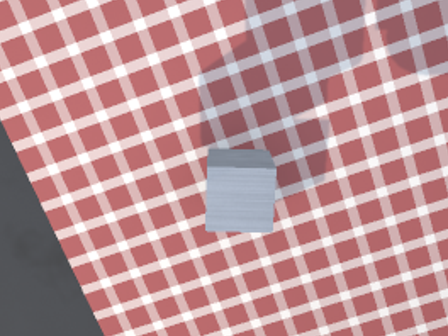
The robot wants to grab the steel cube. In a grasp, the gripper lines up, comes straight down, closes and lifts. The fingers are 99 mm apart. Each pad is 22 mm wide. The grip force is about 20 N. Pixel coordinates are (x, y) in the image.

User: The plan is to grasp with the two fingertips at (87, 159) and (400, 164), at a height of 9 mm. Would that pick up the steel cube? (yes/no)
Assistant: yes
